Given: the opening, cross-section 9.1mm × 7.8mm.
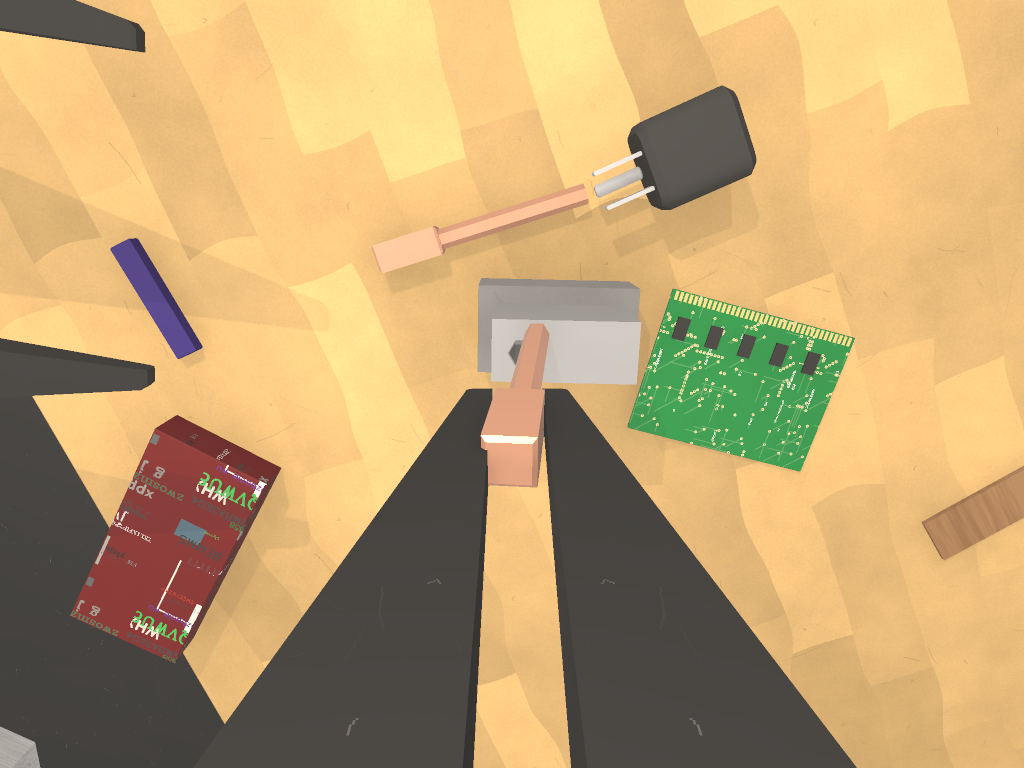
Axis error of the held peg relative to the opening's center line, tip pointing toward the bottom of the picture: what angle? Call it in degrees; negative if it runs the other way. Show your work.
Tip at (537, 333)
50 mm back along its center line: (523, 395)
If it were straight, that would be at (544, 373)
The difference has a component of 22.6 px toward the bottom of the picture
At about 4.06 px/mm, that's 22.6 / 4.06 = 5.6 mm
Its back end leans asin(5.6 / 50) = 6° that way, so its tip points toward the top of the picture
Answer: -6
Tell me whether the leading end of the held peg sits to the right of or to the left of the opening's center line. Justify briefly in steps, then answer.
Tip at (537, 333), opening at (523, 353)
Gap along the axis ≈ 2.7 mm
Pushed straight in, it lands at (536, 332)
Its miss has a component of 13.4 px to the right
Scale that way ≈ 3.17 px/mm
Offset = 13.4 / 3.17 = 4.2 mm
Answer: right
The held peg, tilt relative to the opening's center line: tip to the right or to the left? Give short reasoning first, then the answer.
Tip at (537, 333)
50 mm back along its center line: (523, 395)
If it were straight, that would be at (544, 373)
The difference has a component of 21.0 px to the left
At about 4.21 px/mm, that's 21.0 / 4.21 = 5.0 mm
Its back end leans asin(5.0 / 50) = 6° that way, so its tip points to the right
Answer: right
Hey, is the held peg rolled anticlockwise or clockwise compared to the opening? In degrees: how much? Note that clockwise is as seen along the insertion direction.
anticlockwise, 1°
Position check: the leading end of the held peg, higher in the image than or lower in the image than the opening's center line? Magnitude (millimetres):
higher, 6.8 mm
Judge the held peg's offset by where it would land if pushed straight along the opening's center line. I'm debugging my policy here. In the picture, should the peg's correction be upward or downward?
Downward
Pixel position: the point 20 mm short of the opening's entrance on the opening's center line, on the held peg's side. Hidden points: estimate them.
(524, 368)
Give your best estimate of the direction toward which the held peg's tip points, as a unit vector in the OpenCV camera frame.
[0.10, -0.37, 0.92]
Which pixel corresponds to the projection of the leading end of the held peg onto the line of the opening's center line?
(523, 355)
